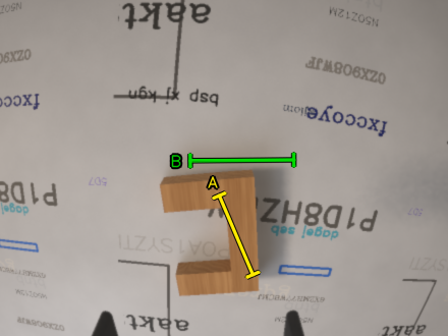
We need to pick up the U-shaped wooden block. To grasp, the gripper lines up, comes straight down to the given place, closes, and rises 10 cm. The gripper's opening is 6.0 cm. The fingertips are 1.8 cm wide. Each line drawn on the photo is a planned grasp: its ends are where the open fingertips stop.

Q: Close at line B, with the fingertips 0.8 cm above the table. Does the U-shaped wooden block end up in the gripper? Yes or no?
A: No
